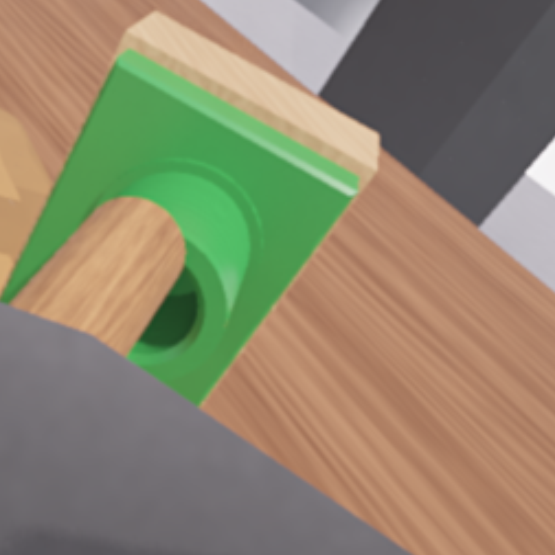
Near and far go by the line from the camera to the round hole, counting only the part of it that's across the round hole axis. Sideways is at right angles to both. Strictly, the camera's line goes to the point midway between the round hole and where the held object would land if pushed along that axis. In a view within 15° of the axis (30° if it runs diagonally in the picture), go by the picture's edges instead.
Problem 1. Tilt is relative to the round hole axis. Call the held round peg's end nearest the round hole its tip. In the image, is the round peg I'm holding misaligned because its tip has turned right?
Yes
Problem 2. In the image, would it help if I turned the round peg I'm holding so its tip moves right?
No
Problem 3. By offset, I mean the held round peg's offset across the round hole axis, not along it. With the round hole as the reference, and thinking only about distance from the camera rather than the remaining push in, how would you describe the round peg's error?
Closer to the camera than the target
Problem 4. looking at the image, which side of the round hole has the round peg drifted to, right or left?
left
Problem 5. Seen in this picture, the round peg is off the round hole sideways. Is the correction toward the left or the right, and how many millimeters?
Toward the right, 5.4 mm
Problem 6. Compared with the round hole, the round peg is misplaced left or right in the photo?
Left
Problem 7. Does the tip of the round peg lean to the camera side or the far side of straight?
It leans to the camera side, by 6°.
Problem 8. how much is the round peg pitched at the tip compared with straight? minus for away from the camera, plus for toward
+6°
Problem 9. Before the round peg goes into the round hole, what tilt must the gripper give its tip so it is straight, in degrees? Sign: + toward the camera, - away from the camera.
-6°
